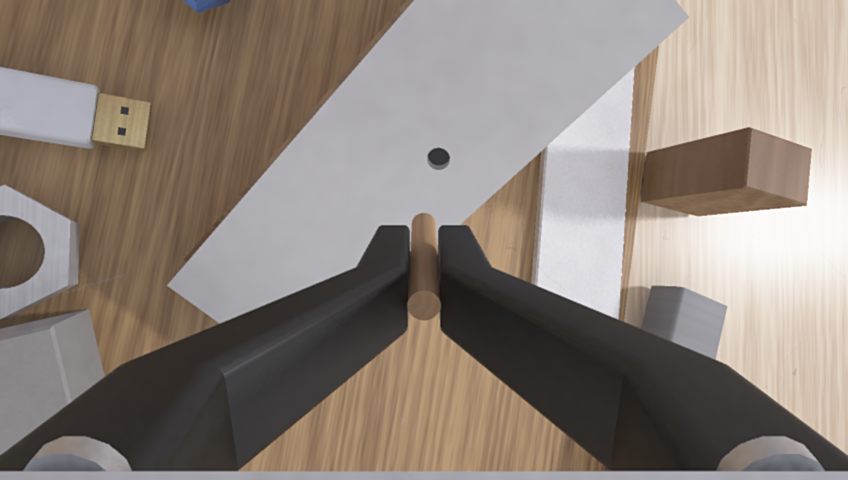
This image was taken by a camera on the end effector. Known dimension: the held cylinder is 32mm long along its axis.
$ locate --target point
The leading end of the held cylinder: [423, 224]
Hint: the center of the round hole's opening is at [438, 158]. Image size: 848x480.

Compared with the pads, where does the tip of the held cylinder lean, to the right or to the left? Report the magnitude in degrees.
0°

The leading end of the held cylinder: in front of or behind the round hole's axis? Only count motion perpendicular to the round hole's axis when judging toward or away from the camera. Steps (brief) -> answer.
Tip at [423, 224], round hole at [438, 158]
Gap along the axis ≈ 21.6 mm
Pushed straight in, it lands at [430, 181]
Its miss has a component of 23.0 px away from the viewer
Scale that way ≈ 4.41 px/mm
Offset = 23.0 / 4.41 = 5.2 mm
Answer: Behind

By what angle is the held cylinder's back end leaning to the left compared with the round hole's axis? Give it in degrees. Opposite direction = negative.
-3

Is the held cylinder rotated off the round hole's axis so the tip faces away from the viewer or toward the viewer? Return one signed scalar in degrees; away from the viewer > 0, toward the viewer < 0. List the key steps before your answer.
If it were straight, the held cylinder would be seen about 26° from end-on
It's seen about 20° from end-on
Its back end leans 26 - 20 = 6° toward the viewer, so its tip points away from the viewer
Answer: 6
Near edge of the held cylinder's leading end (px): [425, 212]
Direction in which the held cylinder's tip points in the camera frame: [0.00, -0.37, 0.93]
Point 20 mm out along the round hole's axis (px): [433, 195]
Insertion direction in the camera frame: [0.07, -0.45, 0.89]
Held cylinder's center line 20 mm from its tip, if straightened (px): [415, 280]
